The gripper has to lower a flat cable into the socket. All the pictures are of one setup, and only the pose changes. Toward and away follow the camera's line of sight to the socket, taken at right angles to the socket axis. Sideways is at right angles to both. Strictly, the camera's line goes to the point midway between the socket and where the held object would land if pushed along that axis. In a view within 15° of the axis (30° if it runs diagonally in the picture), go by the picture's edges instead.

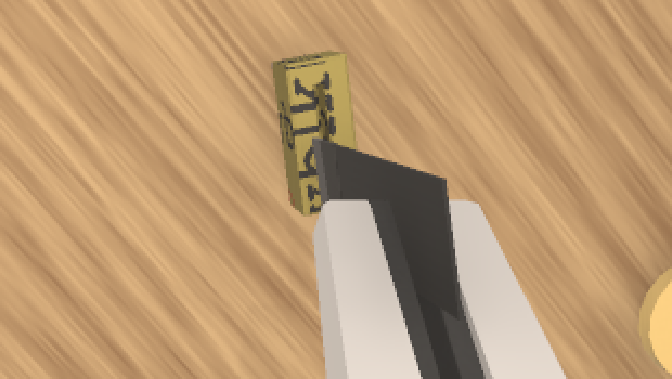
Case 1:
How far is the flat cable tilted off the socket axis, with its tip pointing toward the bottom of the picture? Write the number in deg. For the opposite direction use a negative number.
2

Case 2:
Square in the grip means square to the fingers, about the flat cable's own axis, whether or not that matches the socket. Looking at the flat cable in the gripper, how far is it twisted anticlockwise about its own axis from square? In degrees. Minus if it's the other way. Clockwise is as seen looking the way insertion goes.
11

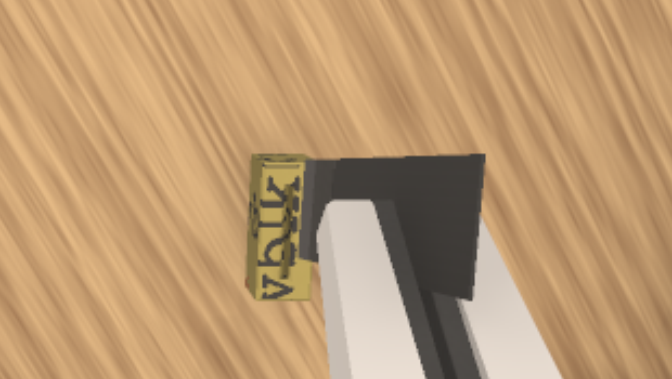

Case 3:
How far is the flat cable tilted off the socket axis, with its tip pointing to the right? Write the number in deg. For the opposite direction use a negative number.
-6

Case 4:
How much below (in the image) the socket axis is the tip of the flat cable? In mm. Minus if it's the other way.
-5

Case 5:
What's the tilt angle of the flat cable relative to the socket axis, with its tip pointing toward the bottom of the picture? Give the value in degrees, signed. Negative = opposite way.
9

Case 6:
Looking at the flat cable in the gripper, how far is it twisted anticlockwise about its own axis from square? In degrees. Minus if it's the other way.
-3

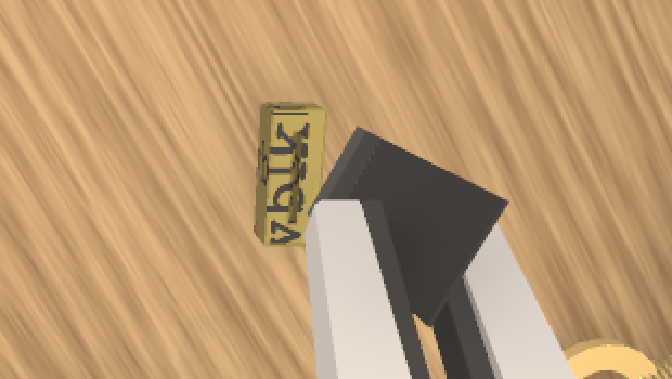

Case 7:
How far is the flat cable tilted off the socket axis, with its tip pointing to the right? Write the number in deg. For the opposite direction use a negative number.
0

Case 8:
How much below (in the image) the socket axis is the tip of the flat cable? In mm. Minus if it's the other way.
-4

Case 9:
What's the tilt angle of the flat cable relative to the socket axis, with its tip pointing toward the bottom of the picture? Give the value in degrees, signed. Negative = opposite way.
0

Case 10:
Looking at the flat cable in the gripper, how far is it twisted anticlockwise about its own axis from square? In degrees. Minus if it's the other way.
-26

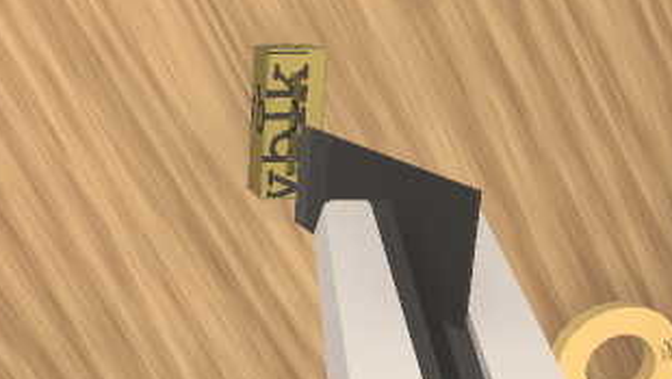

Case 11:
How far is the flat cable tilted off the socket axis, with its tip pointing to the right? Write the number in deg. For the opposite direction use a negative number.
-5

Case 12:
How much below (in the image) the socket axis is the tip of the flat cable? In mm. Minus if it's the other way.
6

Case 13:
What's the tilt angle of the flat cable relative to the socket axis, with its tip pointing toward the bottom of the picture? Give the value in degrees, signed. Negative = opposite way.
0

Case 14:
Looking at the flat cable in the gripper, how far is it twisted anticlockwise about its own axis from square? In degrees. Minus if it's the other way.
0

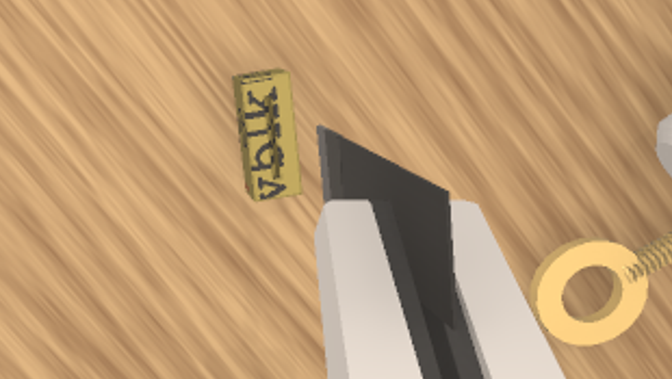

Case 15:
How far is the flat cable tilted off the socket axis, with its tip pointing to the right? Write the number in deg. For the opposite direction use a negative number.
0

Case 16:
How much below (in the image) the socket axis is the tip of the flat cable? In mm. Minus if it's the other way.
0

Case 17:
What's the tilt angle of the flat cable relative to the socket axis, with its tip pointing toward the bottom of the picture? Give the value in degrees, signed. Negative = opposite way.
0

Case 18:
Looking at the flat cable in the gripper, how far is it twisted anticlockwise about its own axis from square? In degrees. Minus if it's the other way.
9

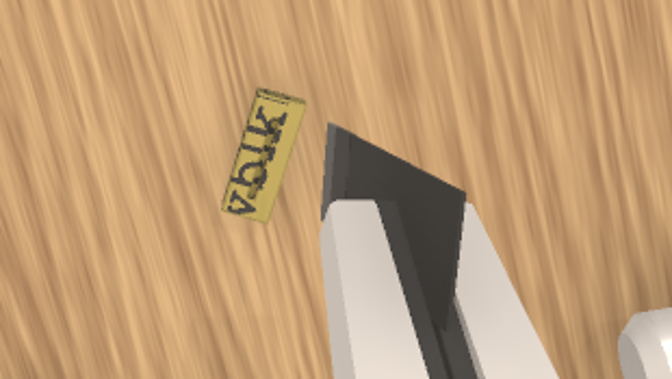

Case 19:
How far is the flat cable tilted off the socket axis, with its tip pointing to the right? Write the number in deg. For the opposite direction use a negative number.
-11

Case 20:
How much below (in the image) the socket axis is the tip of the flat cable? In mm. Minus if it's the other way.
-4

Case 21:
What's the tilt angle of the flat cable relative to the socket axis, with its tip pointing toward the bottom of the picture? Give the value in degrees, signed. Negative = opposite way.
0

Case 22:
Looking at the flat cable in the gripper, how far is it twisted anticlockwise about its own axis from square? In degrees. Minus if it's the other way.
0

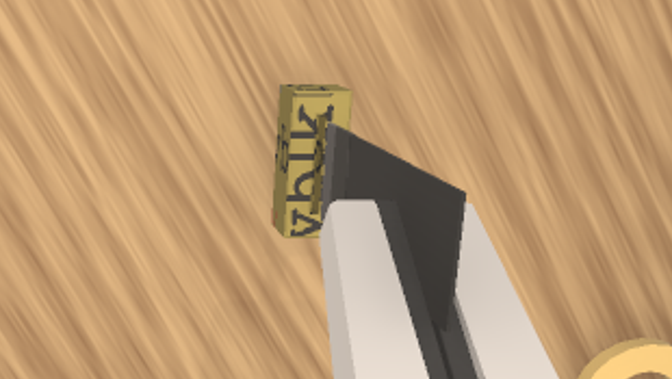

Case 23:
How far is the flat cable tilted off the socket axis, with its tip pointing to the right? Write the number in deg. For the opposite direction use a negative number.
0

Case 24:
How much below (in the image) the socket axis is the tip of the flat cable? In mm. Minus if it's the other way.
0

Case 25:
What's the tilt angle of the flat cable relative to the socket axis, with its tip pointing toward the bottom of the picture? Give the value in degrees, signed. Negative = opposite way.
0

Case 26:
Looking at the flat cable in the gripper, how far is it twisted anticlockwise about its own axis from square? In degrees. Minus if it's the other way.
0

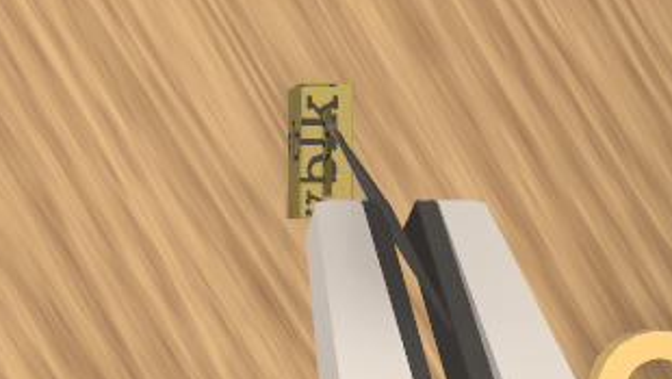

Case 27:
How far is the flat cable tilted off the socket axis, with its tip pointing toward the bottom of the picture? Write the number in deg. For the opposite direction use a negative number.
-13

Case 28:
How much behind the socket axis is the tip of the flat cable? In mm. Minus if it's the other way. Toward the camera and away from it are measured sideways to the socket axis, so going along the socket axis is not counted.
-3

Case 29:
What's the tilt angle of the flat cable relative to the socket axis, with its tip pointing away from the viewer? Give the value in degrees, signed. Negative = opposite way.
12

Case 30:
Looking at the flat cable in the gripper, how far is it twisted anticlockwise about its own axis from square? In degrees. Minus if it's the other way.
30
